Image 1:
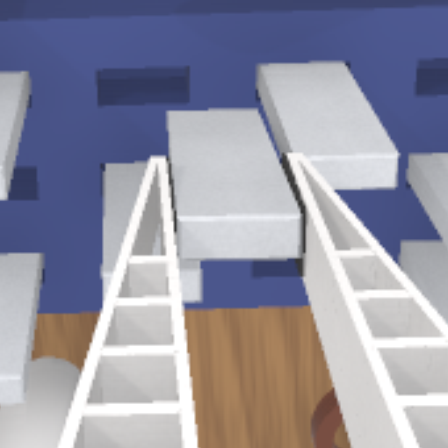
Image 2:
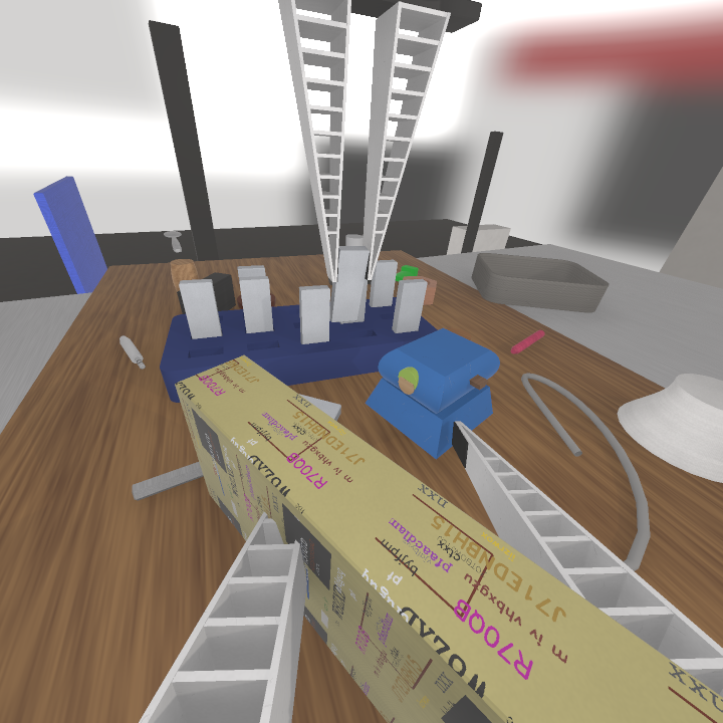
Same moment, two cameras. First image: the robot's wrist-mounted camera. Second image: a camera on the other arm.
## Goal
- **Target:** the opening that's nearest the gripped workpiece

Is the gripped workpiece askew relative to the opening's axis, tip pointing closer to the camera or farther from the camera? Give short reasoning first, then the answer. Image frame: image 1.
If it were straight, the gripped workpiece would be seen about 29° from end-on
It's seen about 19° from end-on
Its rear end leans 29 - 19 = 10° closer to the camera, so its tip points farther from the camera
Answer: Farther
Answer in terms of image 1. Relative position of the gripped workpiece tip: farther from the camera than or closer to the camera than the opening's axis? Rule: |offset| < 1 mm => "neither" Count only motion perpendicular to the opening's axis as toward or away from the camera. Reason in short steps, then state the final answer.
Image 1: tip at (212, 125), opening at (143, 86)
Image 2: tip at (342, 319), opening at (362, 334)
Let g be the gap along the axis, d the offset away from image 1's camera, and s the offset to the right in image 1
s ≈ 14.1 mm
In image 1 it looks 9.3 mm out along the axis: 0.44 g + 0.89 d - 0.07 s = 9.3
In image 2 it looks 9.8 mm out along the axis: 0.88 g + 0.41 d - 0.23 s = 9.8
Solving: g = 12.3 mm, d = 5.5 mm
Answer: Farther
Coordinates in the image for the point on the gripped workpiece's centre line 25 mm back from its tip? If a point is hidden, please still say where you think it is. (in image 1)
(222, 169)
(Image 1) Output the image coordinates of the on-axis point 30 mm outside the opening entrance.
(147, 153)
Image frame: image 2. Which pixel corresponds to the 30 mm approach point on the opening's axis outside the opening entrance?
(365, 297)
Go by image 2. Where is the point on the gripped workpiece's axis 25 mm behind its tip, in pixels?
(347, 289)
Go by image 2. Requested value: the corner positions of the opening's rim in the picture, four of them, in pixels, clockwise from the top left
(346, 332), (372, 329), (377, 335), (350, 338)
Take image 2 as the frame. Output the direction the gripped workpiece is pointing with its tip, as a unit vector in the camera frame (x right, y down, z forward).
[-0.13, 0.73, 0.67]
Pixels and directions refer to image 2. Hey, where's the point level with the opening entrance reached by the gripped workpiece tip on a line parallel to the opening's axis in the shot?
(342, 333)
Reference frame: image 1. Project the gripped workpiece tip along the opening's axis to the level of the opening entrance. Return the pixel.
(206, 99)
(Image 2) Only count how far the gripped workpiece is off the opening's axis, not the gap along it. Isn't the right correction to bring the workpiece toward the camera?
No
